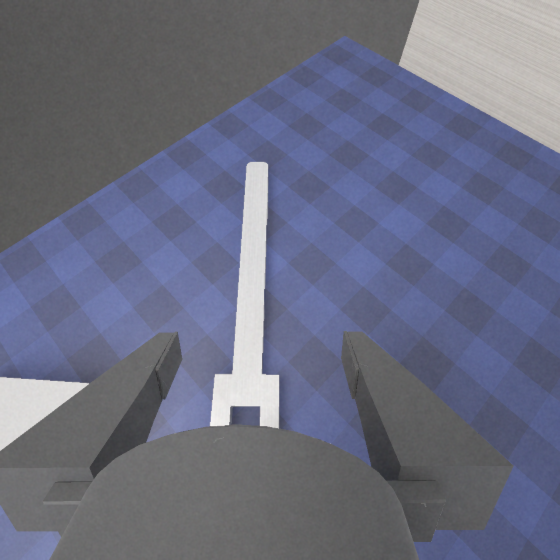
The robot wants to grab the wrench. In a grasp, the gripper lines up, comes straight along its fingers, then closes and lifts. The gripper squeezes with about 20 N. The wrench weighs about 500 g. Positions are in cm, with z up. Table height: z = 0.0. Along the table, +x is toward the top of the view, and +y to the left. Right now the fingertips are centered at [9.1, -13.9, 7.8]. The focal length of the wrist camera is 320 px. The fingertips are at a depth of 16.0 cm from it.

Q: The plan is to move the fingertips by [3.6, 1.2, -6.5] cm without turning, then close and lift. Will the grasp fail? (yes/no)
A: no

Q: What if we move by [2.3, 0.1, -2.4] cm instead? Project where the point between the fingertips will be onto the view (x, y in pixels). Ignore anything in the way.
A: [262, 316]

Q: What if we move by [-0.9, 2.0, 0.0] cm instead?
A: [220, 363]

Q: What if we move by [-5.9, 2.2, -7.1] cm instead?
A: [230, 465]

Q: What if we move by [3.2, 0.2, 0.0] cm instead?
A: [259, 286]

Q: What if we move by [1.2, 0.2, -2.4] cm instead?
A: [261, 334]

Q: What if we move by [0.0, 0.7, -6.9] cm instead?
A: [257, 368]

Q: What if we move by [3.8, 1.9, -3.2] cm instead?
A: [236, 298]

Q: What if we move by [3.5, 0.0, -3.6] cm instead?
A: [265, 304]
